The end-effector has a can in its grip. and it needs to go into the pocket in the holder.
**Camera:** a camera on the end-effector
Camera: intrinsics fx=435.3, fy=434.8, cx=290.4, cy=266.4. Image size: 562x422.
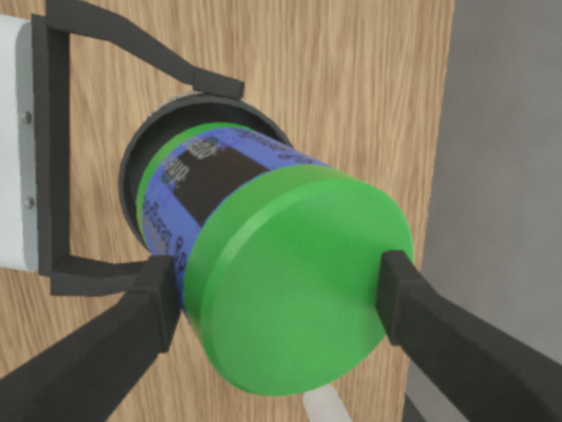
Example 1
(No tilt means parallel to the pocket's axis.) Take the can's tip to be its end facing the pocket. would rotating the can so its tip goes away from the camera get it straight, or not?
yes
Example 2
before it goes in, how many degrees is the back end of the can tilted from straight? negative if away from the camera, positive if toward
-5°
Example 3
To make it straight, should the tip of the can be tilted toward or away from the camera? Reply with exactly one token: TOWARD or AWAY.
AWAY
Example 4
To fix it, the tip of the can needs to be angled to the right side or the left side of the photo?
It needs to be angled to the right side.
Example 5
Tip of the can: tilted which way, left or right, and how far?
16° to the left
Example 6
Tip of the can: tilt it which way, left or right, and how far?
16° to the right
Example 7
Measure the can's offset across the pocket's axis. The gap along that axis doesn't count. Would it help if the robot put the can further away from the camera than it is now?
No
